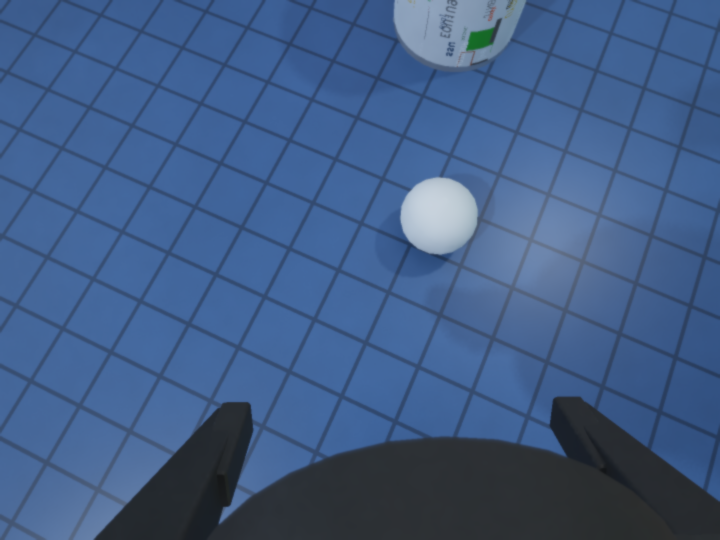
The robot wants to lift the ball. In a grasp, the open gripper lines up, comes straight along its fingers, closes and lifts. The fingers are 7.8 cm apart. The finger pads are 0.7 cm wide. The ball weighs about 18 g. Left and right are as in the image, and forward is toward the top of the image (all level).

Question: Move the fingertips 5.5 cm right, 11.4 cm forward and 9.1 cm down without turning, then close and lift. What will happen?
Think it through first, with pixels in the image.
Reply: Open fingertips: [415, 173] and [573, 171]
Their height above the table: 3.3 cm
Way in: clear.
The fingers overlap it by 0.5 cm from their tips.
They only catch its edge, so the first finger pushes it aside.
Answer: A finger catches its edge, and pushes it aside.

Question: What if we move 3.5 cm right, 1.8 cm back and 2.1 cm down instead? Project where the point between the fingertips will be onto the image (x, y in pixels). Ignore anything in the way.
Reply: [519, 478]

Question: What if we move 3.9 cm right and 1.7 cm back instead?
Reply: [558, 486]

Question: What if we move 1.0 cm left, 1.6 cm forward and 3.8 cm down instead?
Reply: [362, 364]

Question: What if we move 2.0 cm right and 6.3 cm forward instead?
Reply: [463, 193]

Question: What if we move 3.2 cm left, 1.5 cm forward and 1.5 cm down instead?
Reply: [288, 360]

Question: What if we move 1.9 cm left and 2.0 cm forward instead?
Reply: [331, 338]
